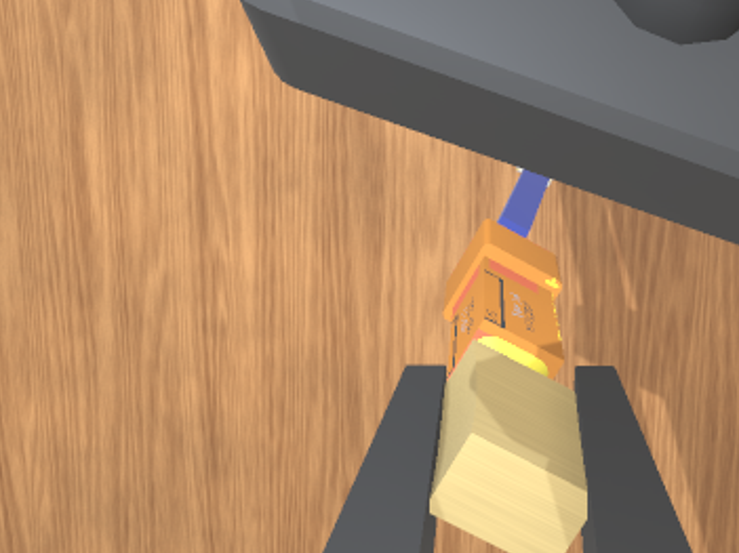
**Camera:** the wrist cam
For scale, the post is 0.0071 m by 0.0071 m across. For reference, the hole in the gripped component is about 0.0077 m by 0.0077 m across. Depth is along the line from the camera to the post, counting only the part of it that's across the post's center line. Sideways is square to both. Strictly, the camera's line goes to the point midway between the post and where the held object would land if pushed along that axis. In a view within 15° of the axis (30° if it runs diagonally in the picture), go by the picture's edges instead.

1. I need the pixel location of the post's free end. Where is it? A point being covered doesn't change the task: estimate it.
(508, 236)
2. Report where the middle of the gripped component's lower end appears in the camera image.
(501, 271)
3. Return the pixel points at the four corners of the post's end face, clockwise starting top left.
(501, 215), (529, 231), (514, 257), (487, 241)
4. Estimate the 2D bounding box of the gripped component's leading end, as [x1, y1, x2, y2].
[443, 216, 558, 324]
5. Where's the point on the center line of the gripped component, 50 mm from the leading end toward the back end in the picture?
(506, 389)
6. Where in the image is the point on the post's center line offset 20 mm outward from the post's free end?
(494, 268)
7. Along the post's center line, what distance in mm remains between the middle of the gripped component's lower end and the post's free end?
25.5 mm
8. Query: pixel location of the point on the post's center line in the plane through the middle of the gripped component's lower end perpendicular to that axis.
(490, 278)
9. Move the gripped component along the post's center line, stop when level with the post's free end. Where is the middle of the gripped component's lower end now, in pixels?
(518, 230)
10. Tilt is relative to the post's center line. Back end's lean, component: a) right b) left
a
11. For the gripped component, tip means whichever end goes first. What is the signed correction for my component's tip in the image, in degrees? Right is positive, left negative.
9°
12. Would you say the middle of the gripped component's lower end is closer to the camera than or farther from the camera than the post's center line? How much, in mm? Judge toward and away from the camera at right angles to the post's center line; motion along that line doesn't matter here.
Closer, 2.3 mm
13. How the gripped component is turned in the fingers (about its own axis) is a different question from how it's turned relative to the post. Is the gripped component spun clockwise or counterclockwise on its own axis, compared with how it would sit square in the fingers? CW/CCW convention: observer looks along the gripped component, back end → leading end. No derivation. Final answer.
Clockwise
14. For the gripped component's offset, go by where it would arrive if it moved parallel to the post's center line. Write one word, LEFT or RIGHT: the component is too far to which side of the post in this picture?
RIGHT
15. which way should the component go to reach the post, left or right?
left
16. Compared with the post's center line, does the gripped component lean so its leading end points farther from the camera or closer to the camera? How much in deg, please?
Farther, 4°
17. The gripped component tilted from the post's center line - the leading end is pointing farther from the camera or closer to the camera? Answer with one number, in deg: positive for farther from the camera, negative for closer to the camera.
4
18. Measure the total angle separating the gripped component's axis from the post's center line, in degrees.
10°
